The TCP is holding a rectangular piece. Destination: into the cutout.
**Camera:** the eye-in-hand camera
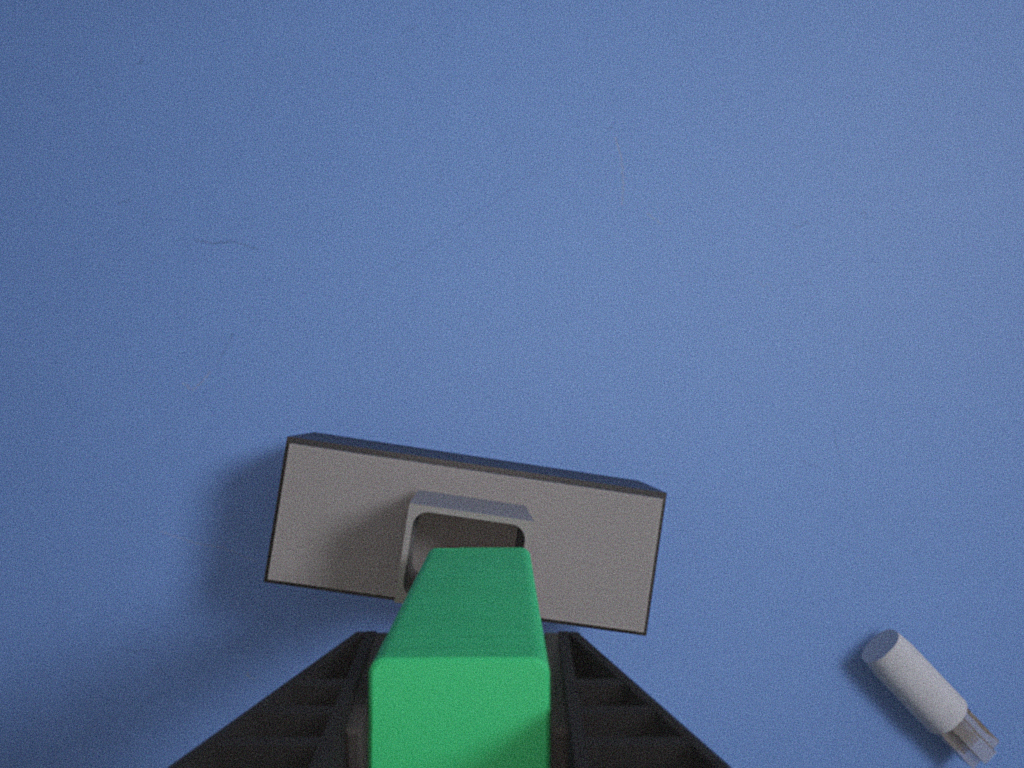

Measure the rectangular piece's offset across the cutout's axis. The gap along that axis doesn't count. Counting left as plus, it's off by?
-3 mm
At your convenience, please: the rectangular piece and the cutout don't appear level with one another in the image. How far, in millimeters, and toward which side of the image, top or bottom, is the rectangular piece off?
Toward the bottom, 5 mm
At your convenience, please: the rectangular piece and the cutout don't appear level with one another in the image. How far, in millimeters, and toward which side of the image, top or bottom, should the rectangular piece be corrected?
Toward the top, 5 mm
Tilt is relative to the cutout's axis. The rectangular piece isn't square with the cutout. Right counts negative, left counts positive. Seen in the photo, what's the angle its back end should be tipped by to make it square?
-2°
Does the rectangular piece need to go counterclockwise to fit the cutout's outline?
No
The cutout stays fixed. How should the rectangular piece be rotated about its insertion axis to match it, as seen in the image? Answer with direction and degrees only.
clockwise 9 degrees
